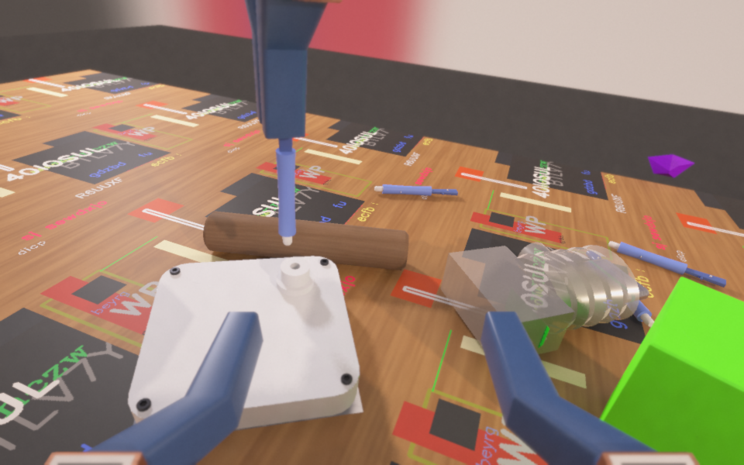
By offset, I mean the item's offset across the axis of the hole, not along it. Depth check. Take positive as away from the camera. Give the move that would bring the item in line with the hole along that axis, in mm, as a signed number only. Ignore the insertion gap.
-1.4
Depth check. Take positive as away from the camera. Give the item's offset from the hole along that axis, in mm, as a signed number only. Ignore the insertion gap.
+1.4
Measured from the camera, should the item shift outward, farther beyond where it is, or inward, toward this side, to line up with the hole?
Inward
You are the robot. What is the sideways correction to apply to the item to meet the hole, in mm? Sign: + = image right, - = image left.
+3.0 mm
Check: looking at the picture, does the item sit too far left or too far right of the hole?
Too far left
